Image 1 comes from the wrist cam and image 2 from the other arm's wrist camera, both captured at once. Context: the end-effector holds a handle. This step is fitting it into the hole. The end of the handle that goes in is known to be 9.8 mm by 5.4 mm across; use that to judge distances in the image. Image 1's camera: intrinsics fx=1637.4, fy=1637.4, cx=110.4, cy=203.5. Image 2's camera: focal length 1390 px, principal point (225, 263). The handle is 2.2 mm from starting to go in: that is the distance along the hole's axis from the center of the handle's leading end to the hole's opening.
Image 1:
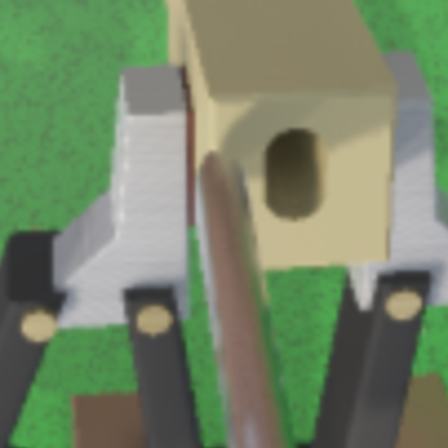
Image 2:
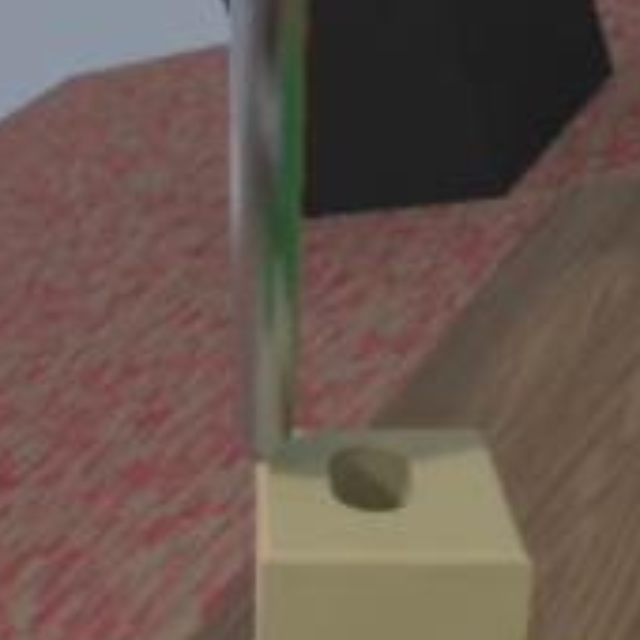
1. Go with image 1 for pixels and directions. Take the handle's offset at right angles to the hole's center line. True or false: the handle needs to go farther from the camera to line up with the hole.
True

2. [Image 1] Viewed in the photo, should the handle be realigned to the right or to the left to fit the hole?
Right

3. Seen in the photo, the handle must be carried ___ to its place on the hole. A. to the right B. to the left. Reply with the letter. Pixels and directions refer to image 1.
A

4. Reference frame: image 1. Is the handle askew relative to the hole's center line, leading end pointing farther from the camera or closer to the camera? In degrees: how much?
12° closer

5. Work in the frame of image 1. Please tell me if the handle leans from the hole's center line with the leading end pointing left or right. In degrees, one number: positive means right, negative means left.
3

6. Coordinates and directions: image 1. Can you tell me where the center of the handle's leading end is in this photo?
(215, 170)

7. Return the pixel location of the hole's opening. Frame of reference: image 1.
(295, 175)

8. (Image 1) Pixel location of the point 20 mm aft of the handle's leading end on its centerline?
(235, 291)

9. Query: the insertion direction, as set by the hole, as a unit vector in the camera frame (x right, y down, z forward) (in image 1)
[-0.05, -0.45, 0.89]

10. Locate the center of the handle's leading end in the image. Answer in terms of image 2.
(263, 441)

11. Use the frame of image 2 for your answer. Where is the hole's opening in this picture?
(371, 477)

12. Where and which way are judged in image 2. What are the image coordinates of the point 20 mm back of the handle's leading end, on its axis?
(265, 245)

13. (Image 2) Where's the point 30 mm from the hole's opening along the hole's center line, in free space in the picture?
(385, 138)

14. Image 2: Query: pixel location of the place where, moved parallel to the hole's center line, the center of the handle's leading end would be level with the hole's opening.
(263, 464)

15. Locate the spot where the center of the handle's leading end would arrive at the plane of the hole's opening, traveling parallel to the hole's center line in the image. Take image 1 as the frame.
(213, 162)

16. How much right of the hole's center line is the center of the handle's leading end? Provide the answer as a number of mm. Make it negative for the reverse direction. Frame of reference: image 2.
-9

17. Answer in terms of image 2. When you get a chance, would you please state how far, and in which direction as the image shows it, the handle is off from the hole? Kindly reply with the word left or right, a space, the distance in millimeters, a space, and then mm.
left 9 mm
